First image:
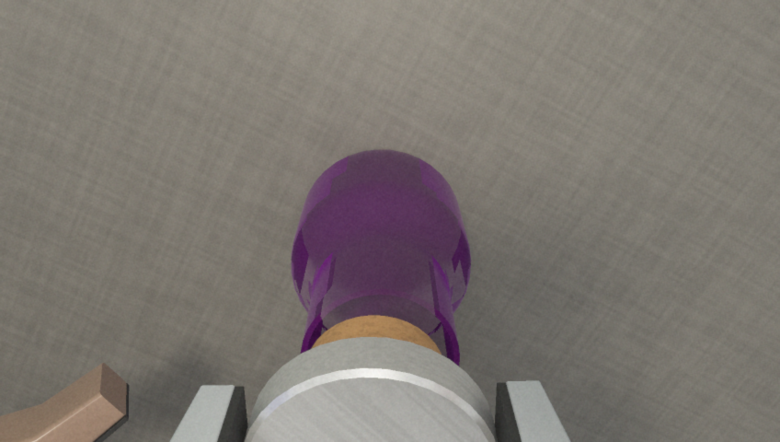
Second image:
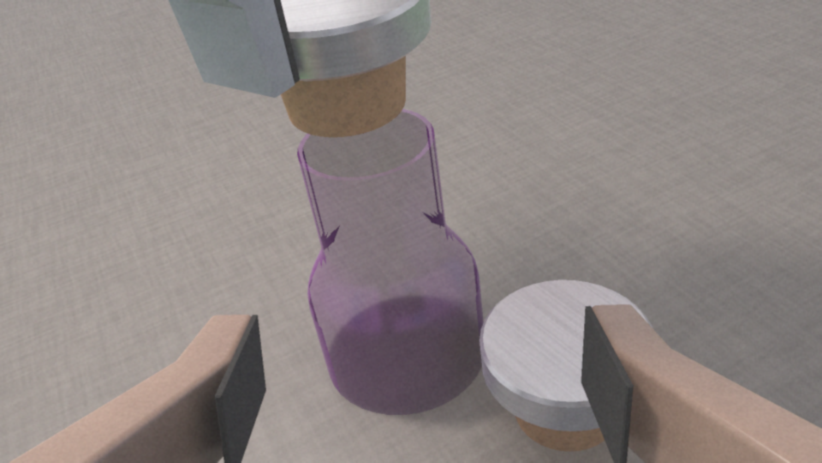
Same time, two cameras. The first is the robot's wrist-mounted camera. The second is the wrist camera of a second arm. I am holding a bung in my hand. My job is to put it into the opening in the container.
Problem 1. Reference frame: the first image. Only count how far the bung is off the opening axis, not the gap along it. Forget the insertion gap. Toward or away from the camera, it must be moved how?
Away from the camera
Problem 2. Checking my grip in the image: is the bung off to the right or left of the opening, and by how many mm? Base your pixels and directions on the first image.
Left, 1.0 mm
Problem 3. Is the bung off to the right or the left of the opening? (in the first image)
It's off to the left.
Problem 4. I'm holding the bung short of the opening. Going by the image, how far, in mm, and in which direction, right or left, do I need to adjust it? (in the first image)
1.0 mm, right
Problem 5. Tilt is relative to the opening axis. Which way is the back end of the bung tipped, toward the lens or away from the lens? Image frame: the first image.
Away from the lens
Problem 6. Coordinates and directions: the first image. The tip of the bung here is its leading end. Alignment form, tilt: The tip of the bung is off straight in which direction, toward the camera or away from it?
The tip is off straight by 2.8° toward the camera.
